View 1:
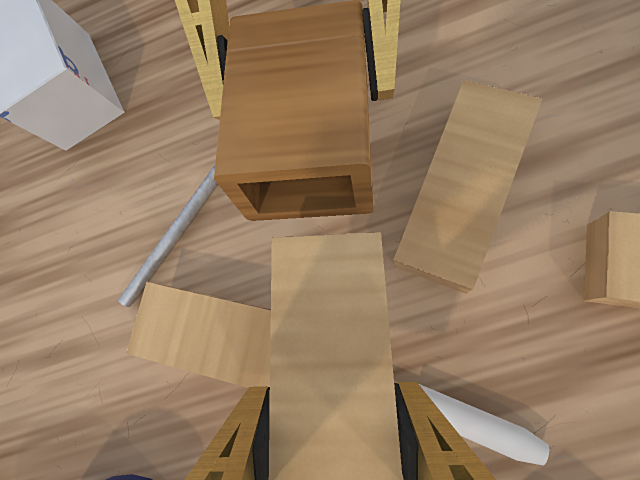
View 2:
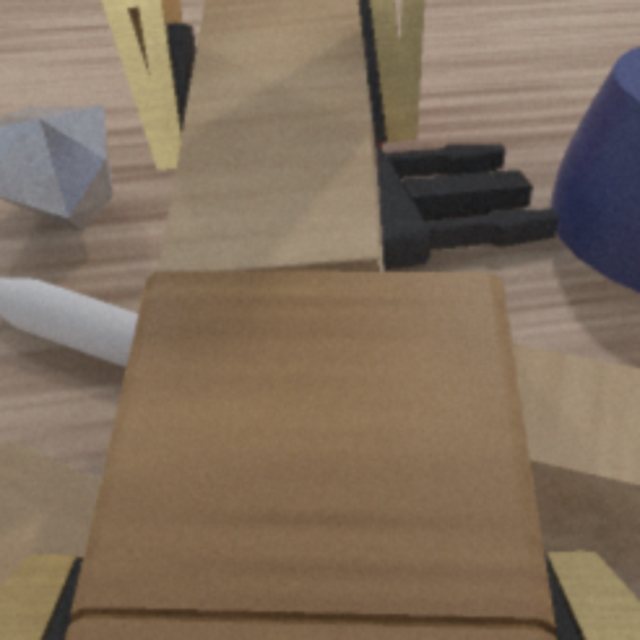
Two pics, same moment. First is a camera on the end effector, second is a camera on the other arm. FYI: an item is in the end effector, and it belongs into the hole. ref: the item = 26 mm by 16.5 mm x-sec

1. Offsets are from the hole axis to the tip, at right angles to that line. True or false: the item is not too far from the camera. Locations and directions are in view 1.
False

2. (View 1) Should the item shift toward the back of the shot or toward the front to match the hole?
Toward the front

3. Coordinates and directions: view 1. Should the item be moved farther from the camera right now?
No

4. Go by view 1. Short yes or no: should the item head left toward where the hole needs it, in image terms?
Yes

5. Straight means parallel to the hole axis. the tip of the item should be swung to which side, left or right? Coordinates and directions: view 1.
right

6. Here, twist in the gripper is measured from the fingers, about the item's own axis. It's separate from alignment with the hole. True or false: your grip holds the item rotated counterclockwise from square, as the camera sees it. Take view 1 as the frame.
True

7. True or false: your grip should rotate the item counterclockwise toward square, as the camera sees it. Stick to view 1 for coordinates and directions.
False

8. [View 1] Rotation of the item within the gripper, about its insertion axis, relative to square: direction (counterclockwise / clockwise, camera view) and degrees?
counterclockwise, 2°

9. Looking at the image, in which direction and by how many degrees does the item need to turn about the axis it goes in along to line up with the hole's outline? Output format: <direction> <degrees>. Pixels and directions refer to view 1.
counterclockwise 5

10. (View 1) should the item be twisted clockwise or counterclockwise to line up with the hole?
counterclockwise

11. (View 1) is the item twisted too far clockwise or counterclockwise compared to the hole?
clockwise
